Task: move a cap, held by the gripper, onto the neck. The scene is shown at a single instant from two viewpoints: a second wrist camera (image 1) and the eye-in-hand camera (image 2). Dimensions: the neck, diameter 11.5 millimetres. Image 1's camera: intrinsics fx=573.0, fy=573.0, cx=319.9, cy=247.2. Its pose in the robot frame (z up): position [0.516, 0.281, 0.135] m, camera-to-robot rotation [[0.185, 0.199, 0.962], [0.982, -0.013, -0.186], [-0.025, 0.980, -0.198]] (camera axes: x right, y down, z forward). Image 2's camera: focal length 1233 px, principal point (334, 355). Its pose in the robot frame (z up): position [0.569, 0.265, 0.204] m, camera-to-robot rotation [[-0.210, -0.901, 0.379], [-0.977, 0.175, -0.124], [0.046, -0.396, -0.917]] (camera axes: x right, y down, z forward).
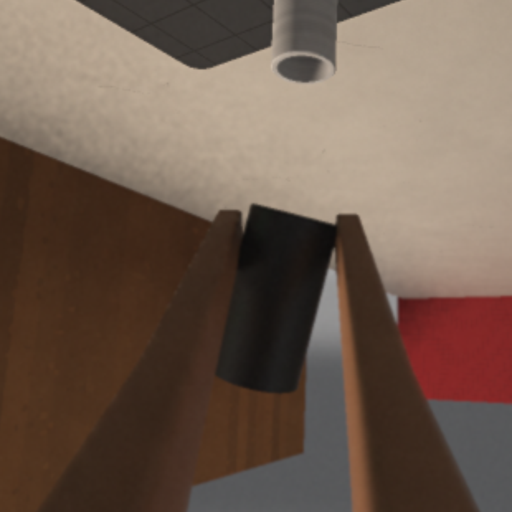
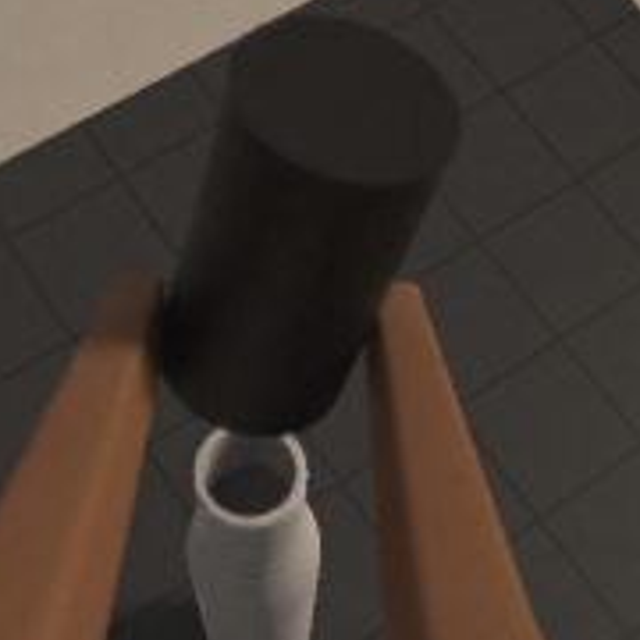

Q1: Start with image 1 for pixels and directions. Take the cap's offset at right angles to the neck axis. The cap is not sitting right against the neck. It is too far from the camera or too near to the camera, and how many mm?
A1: Too far from the camera, by 1.1 mm.

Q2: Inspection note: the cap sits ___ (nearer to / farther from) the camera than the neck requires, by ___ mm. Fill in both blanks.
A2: Farther from, 1.1 mm

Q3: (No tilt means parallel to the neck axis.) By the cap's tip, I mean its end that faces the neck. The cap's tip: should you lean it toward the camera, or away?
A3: away

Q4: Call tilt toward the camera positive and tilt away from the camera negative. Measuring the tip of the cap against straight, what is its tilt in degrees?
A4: +14°

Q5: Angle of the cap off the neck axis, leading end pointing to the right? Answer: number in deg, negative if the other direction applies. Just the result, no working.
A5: +12

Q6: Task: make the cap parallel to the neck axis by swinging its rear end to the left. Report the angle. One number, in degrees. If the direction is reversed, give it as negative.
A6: -12
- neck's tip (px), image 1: (303, 69)
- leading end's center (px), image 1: (295, 214)
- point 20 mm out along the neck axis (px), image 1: (299, 177)
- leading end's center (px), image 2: (251, 359)
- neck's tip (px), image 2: (249, 471)
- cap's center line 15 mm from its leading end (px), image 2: (295, 238)
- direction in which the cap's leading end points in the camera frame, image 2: [-0.26, 0.59, 0.77]
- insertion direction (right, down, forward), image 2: [-0.05, 0.40, 0.92]
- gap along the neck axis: 26.3 mm
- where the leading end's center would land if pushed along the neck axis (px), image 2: (255, 461)
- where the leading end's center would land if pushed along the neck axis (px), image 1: (300, 72)
